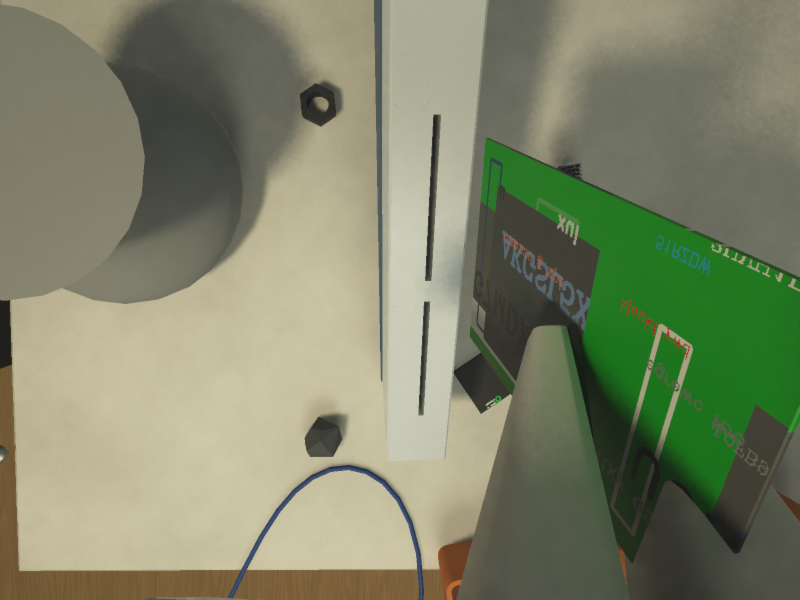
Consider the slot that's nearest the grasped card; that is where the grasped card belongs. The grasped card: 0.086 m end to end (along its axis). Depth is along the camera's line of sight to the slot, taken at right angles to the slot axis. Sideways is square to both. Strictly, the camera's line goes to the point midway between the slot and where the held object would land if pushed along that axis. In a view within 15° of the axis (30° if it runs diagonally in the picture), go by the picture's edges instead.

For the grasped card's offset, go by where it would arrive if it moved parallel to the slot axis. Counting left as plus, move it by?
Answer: 8.1 mm
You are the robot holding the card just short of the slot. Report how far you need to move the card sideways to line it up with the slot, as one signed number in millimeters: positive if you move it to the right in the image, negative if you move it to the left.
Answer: -8.1 mm
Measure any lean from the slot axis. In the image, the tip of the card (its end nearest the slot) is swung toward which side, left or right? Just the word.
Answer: left
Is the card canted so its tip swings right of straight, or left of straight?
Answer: Left
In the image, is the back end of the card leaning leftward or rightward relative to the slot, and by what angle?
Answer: Rightward, 12°
